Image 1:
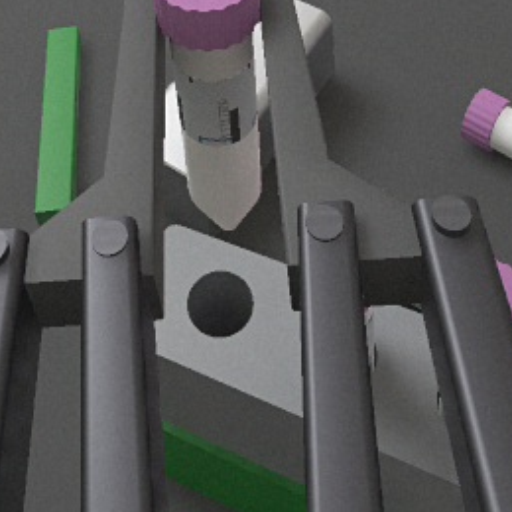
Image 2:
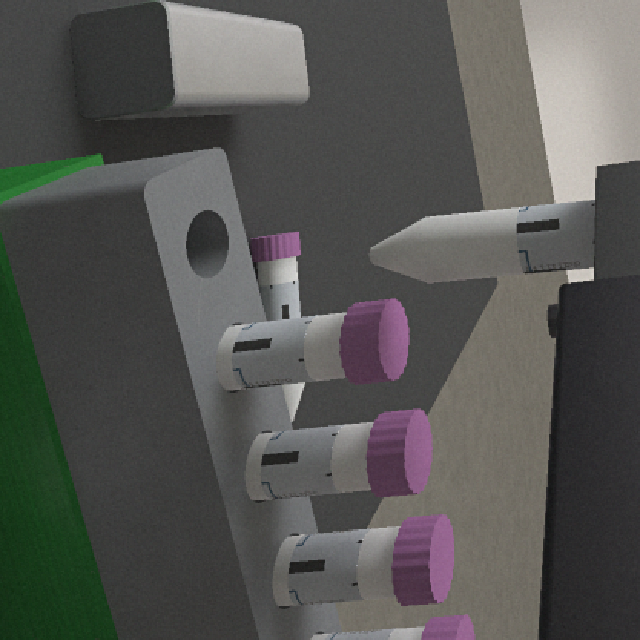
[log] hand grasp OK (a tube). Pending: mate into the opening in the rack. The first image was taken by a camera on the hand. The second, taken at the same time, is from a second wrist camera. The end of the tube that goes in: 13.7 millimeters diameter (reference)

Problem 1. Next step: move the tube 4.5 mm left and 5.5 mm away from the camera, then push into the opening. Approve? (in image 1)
No. Tilt the tube's back end 2 degrees left, pivoting on its leading end. Then make that move, and slide it straight in.
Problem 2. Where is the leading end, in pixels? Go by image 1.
(228, 222)
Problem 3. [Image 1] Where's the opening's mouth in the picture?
(220, 303)
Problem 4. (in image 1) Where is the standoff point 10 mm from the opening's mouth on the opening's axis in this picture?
(215, 278)
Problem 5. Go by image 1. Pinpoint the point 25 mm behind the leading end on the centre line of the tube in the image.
(220, 141)
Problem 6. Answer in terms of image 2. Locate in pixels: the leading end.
(372, 255)
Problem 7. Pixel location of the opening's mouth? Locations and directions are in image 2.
(208, 243)
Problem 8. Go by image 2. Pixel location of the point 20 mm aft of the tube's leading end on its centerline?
(463, 246)
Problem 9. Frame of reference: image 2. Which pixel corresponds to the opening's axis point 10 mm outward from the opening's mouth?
(250, 238)
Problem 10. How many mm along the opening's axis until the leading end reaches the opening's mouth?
37.9 mm
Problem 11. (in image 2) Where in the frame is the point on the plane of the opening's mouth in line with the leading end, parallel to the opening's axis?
(209, 276)
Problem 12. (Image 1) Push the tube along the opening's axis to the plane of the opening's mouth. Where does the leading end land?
(244, 324)
